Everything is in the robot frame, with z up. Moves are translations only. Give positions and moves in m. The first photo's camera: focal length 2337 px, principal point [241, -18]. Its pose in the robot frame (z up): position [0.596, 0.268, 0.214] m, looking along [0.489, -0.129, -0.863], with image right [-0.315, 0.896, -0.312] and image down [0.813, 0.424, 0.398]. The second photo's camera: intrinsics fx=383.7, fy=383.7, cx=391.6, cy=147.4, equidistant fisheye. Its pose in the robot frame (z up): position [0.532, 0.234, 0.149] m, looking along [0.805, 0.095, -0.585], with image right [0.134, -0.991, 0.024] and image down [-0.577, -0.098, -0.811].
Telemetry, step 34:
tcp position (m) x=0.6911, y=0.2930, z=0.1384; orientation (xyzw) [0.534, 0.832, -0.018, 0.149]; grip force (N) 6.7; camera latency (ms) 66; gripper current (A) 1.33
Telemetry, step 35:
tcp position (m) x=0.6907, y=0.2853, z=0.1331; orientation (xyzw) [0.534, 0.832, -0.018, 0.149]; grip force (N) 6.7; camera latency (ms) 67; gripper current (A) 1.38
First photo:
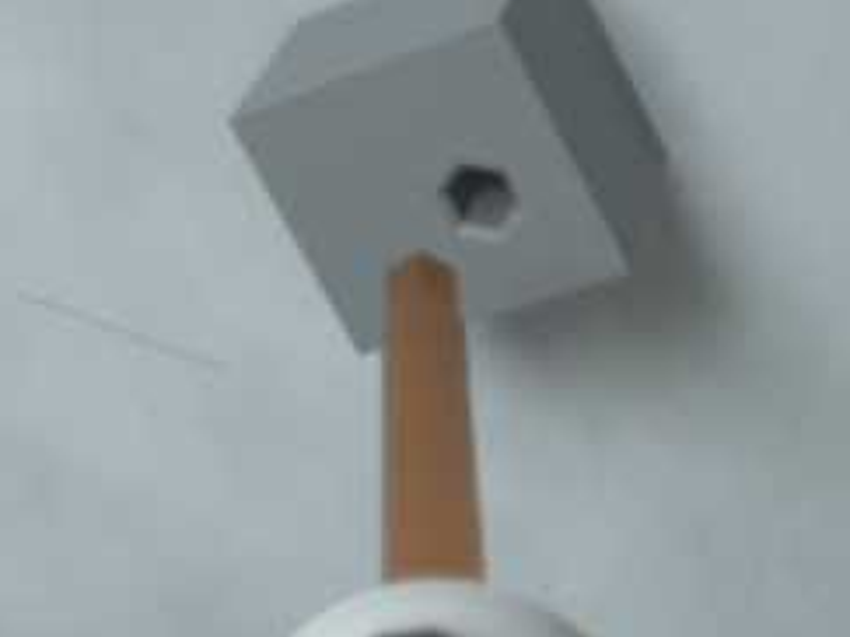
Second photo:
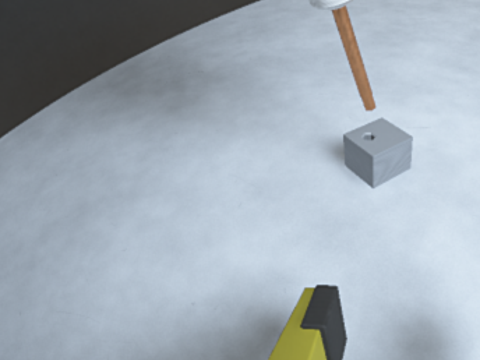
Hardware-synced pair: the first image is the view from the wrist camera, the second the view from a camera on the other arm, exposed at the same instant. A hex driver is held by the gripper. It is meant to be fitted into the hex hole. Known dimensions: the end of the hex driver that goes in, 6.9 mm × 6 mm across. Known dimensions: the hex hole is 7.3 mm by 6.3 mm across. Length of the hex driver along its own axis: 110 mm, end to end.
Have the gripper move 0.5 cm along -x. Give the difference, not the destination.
x=-0.0050, y=0.0000, z=0.0000

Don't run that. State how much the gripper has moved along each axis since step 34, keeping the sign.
x=-0.0004, y=-0.0077, z=-0.0053

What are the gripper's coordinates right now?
x=0.6907, y=0.2853, z=0.1331
